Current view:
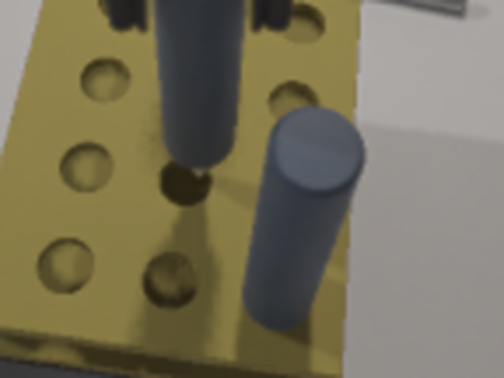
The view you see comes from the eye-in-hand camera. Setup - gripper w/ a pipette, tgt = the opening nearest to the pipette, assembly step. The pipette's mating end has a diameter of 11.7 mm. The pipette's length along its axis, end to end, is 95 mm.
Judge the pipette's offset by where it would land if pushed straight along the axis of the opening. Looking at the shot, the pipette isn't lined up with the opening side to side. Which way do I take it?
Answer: Left
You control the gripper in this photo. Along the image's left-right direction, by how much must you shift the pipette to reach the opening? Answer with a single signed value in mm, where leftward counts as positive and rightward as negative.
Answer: +3 mm
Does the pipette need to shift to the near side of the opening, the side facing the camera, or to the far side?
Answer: near
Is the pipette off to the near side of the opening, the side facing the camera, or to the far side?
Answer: far
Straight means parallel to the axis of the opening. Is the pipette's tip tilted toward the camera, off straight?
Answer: No.
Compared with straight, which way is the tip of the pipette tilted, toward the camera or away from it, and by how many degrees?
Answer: Away from the camera, 3°
